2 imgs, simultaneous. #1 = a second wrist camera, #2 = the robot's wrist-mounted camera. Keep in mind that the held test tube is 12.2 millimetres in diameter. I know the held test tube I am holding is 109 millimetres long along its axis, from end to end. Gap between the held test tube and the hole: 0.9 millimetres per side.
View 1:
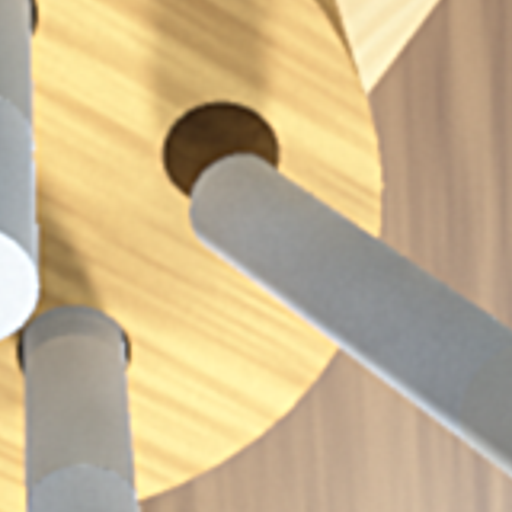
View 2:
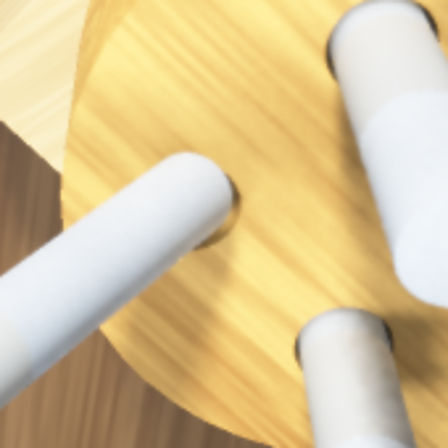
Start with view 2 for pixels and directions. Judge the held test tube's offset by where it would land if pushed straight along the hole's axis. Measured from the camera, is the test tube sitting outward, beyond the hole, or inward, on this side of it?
Inward
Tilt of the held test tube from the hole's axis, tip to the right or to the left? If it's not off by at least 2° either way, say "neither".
right
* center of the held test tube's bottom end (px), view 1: [230, 200]
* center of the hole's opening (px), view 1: [221, 154]
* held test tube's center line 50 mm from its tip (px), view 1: [481, 379]
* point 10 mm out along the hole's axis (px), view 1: [228, 194]
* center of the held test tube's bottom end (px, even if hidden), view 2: [193, 192]
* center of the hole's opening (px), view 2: [190, 207]
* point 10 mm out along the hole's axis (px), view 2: [192, 237]
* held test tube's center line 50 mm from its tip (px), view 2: [6, 336]
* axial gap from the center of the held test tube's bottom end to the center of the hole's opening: 4 mm
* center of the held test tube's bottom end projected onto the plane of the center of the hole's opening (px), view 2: [192, 181]
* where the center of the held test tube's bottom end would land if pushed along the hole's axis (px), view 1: [227, 184]
